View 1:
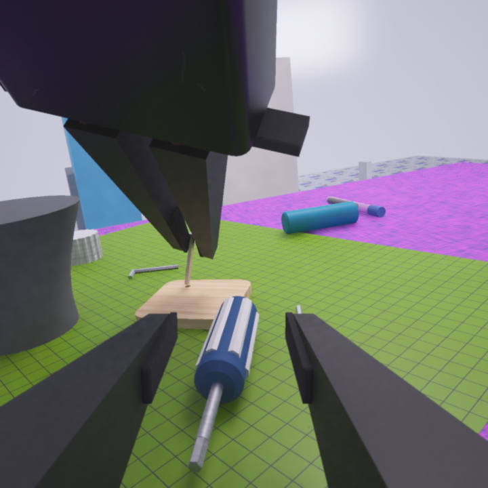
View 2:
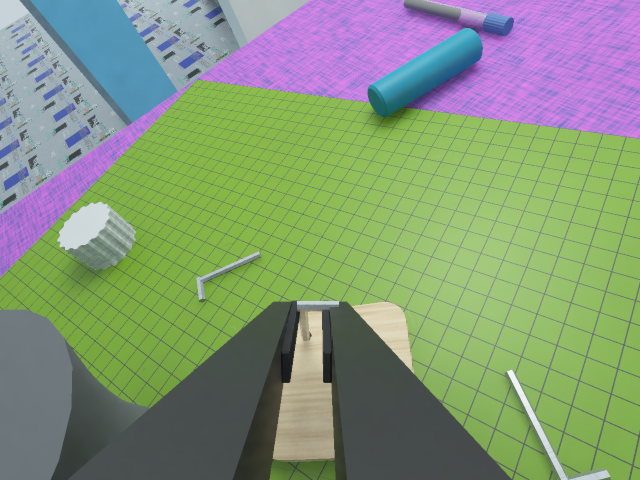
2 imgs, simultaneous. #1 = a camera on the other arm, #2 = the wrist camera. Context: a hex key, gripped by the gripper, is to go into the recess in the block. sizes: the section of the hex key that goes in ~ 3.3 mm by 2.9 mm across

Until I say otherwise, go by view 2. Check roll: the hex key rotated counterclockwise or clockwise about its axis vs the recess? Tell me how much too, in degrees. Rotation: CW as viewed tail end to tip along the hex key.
Can't tell exactly from this view: probably between 12° clockwise and 19° counterclockwise. A closer look or another angle would help.
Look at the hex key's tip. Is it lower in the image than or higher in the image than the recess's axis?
lower
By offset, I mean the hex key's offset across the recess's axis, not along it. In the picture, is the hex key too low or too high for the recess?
It's too low in the picture.
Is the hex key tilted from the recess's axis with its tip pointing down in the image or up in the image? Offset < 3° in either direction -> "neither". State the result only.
up
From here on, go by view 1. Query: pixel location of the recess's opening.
(187, 286)
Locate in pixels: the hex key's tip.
(186, 283)
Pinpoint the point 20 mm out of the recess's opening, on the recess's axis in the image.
(183, 255)
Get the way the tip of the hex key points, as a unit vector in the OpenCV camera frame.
[-0.16, 0.89, 0.43]
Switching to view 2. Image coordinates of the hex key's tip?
(305, 337)
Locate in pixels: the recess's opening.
(306, 335)
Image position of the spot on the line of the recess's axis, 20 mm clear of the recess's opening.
(289, 315)
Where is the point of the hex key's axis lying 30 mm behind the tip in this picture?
(302, 310)
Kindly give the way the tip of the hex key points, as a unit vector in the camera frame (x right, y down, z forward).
[0.00, 0.51, 0.86]
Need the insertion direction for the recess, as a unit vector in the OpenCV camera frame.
[0.29, 0.56, 0.78]
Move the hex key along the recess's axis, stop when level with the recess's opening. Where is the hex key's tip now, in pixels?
(307, 339)
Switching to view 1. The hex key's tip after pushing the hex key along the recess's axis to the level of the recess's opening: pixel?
(187, 286)
